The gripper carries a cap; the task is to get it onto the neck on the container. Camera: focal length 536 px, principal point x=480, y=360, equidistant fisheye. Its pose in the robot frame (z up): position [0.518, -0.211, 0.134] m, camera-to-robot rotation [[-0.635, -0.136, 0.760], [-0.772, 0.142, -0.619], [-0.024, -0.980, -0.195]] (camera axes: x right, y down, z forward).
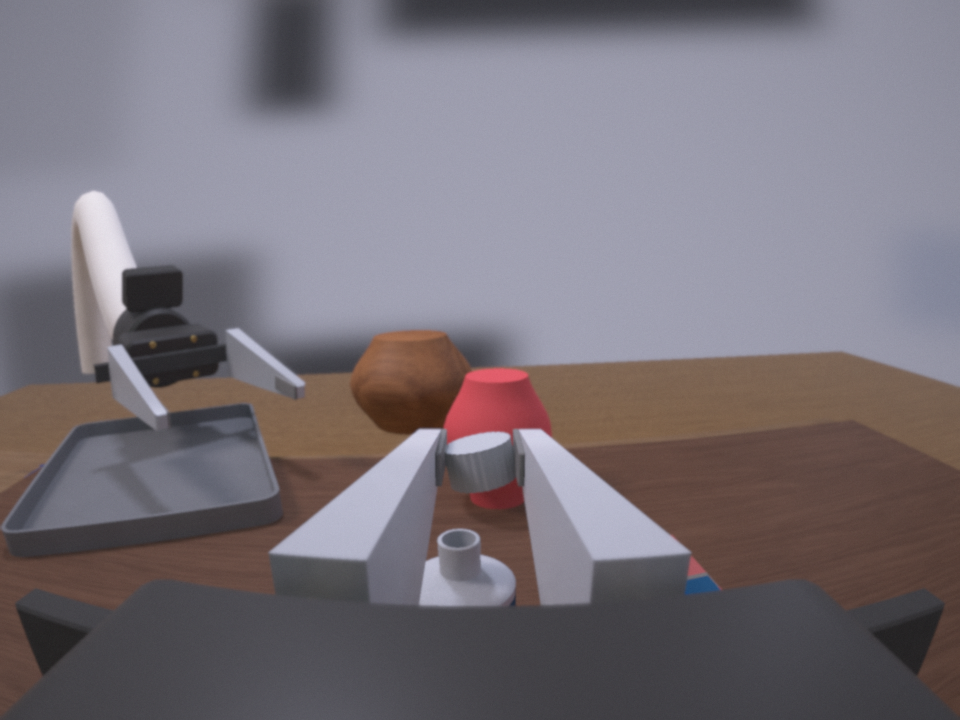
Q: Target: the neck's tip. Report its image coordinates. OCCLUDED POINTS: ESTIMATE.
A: x=458, y=538

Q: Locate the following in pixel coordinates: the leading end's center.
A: x=484, y=479

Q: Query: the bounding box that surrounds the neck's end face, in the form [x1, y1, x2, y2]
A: [437, 528, 480, 549]

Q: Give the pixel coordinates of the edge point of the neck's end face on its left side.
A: x=437, y=539

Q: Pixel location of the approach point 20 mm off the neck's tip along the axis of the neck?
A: x=456, y=482

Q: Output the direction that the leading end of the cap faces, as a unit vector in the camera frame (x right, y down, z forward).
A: [0.20, 0.97, 0.10]

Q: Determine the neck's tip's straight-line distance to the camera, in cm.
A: 17.4 cm

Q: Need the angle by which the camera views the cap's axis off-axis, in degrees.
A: 71°

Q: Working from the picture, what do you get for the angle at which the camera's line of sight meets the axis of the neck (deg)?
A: 60°

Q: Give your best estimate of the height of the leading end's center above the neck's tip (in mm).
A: 21.9 mm

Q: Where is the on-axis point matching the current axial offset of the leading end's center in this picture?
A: x=456, y=477

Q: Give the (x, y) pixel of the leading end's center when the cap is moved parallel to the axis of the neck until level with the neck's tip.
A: x=485, y=542

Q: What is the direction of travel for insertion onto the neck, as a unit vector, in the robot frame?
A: [0.00, 0.00, -1.00]

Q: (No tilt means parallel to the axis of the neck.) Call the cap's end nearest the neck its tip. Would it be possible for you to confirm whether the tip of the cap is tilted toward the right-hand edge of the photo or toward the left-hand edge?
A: It is tilted toward the right-hand edge.

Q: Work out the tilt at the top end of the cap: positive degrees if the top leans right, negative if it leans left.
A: -10°

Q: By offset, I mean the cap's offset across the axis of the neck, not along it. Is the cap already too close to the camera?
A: Yes

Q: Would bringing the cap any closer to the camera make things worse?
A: Yes

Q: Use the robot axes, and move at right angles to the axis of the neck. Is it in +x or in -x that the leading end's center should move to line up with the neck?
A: +x

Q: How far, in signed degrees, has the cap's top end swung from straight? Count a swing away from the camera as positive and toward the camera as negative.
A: +5°

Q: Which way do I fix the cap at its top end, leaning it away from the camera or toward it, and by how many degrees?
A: Toward the camera, 5°

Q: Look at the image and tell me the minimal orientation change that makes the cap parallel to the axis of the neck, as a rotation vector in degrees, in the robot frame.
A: [5, -10, 0]

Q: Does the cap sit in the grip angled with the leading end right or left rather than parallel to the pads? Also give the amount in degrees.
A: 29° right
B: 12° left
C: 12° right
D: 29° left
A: C

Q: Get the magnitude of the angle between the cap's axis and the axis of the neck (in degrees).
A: 12°
